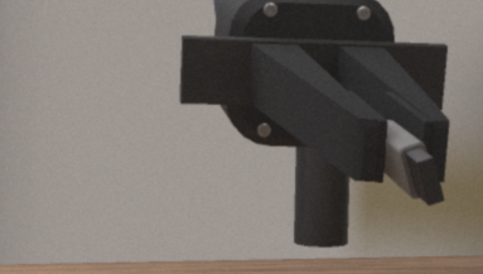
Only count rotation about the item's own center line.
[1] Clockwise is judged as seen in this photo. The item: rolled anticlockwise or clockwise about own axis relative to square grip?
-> Anticlockwise
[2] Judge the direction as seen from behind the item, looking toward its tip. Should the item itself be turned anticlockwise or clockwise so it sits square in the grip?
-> Anticlockwise
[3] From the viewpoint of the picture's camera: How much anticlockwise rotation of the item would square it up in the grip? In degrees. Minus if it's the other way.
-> -19.0
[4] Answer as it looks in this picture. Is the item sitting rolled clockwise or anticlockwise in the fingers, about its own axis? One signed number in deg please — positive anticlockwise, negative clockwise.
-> 19.0
